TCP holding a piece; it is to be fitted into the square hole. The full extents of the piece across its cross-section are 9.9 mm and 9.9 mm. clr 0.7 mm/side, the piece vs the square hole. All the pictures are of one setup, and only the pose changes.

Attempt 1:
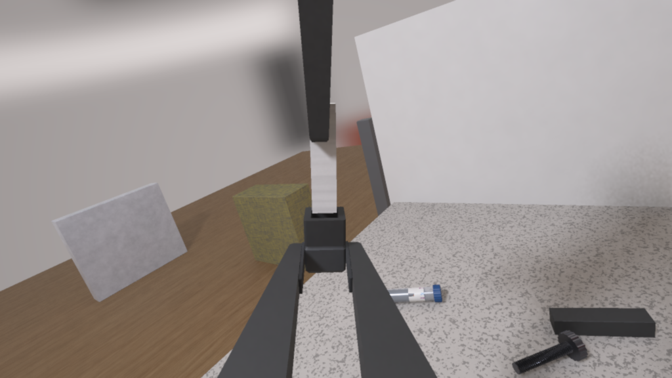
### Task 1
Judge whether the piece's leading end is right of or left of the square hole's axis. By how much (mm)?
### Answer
0 mm
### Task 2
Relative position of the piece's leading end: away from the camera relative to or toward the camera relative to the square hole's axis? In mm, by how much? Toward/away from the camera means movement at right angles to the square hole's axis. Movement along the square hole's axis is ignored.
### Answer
0 mm
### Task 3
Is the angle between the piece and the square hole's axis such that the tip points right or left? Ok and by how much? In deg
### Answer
0°
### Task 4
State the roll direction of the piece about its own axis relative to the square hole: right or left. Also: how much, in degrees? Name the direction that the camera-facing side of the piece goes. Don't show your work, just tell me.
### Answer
0°
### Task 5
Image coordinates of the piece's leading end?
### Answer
[324, 208]
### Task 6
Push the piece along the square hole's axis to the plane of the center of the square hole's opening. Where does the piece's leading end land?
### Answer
[324, 213]
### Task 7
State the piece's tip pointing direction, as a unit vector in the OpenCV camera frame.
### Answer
[0.01, 0.96, 0.27]

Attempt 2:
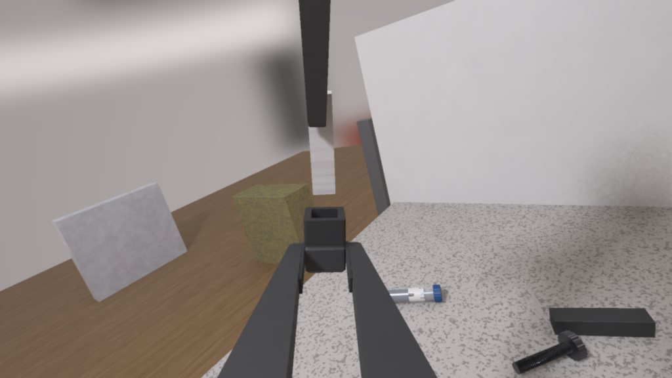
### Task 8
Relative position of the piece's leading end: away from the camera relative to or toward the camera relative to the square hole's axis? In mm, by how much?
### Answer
Away, 14 mm
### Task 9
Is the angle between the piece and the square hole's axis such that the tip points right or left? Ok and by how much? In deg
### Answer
Right, 2°
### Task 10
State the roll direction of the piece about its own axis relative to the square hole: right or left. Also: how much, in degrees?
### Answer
0°
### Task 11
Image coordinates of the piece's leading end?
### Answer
[324, 189]
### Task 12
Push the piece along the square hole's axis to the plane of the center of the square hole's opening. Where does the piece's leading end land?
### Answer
[324, 203]
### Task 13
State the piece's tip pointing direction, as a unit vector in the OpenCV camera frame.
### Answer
[0.03, 0.92, 0.40]

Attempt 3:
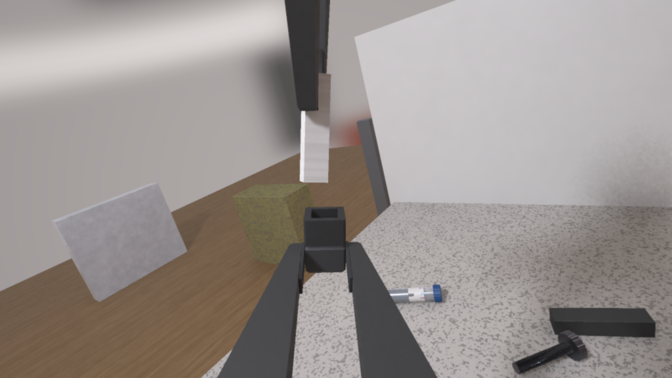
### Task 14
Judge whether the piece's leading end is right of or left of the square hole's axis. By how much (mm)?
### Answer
Left, 4 mm
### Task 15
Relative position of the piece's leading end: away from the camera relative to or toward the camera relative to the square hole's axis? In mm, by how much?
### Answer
Away, 2 mm
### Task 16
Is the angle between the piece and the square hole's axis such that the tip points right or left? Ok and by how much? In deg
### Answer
Left, 3°
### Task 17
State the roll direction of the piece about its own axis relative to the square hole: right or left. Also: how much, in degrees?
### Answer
Right, 13°
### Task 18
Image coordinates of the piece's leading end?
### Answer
[313, 181]
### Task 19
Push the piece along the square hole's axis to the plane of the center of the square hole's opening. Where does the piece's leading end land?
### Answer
[314, 212]
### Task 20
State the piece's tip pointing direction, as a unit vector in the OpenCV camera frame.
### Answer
[-0.03, 1.00, 0.08]

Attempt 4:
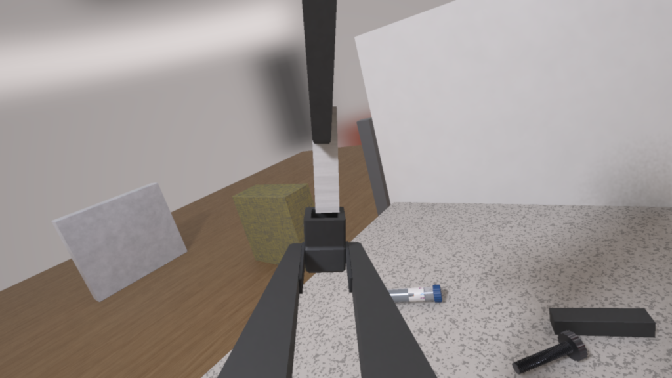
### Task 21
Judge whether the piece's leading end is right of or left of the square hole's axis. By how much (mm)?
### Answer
Right, 1 mm
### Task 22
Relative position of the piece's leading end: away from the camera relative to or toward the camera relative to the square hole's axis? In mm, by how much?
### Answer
Away, 4 mm
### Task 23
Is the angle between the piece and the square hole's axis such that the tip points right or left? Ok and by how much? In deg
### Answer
Right, 1°
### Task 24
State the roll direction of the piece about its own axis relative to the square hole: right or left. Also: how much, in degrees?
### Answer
Left, 1°
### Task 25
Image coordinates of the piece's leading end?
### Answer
[327, 208]
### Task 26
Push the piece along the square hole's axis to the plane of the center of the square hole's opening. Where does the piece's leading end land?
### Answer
[327, 210]
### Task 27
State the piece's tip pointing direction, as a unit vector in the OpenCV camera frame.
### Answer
[0.03, 0.97, 0.26]

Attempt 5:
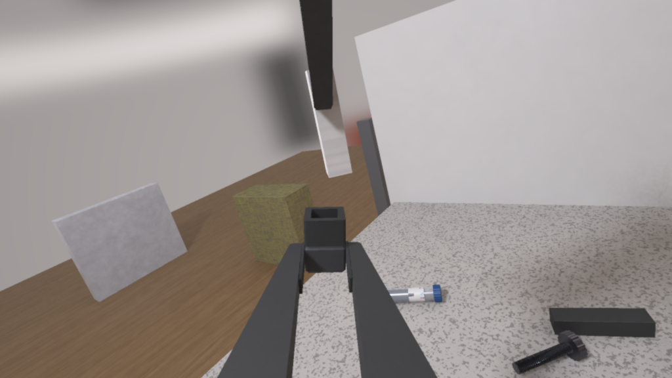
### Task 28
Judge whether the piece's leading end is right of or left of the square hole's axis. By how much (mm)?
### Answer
Right, 6 mm
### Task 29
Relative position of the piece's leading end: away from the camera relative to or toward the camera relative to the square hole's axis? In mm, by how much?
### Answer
Away, 8 mm
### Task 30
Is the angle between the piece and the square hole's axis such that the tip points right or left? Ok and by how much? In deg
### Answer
Right, 10°
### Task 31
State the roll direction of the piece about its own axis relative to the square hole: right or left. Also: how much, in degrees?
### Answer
Right, 6°
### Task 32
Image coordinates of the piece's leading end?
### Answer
[339, 172]
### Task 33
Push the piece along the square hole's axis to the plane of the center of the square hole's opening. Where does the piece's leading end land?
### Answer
[339, 207]
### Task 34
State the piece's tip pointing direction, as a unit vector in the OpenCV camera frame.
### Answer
[0.19, 0.93, 0.31]

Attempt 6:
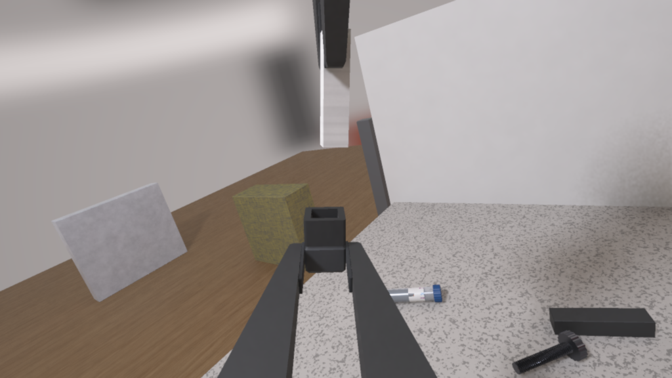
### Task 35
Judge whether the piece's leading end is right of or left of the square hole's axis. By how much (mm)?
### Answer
Right, 4 mm
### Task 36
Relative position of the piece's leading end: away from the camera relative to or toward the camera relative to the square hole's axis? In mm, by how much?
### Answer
Away, 2 mm
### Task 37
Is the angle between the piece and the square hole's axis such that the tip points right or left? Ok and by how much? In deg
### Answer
Left, 1°
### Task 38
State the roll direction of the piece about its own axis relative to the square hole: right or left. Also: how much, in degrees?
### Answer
Right, 7°
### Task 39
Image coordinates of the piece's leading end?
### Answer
[333, 145]
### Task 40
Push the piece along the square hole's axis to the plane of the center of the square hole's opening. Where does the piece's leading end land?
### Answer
[334, 211]
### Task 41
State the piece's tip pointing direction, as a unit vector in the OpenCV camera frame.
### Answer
[-0.01, 0.97, 0.24]

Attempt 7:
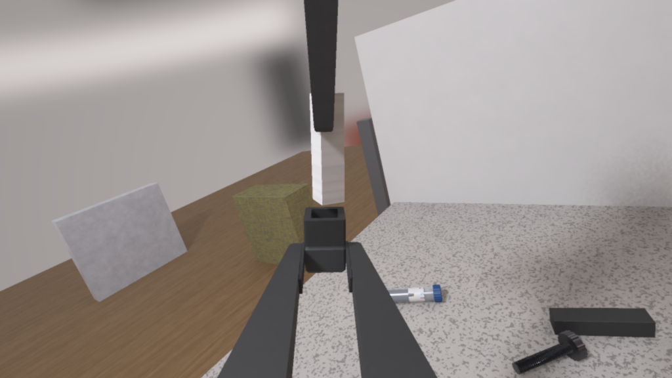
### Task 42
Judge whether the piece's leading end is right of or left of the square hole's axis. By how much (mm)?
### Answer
Right, 2 mm
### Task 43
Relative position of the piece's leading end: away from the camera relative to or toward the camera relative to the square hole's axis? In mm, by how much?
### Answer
0 mm
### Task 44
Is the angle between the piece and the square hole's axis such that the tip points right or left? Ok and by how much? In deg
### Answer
0°
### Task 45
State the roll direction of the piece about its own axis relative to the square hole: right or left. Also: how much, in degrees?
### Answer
Right, 24°
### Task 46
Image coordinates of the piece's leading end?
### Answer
[328, 200]
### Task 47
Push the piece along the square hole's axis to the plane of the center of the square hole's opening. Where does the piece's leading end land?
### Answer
[328, 213]
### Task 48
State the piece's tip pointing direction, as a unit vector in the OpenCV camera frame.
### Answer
[0.01, 0.96, 0.27]

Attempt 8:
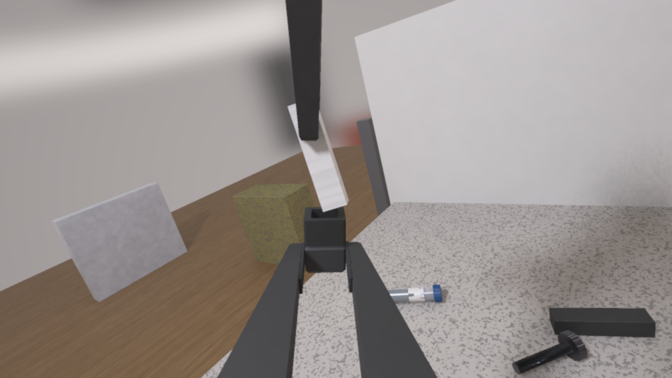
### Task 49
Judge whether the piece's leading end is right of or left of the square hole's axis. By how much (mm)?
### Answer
Right, 5 mm
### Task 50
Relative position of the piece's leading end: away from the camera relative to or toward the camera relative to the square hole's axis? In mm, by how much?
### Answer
Toward, 4 mm
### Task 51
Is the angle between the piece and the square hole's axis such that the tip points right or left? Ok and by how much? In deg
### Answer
Right, 17°
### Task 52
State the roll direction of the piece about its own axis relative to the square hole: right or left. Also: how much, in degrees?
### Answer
Left, 7°
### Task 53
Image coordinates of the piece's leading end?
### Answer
[336, 205]
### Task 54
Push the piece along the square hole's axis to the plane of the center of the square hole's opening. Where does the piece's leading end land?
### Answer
[336, 216]
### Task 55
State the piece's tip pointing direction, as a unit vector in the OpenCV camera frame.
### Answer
[0.31, 0.94, 0.11]
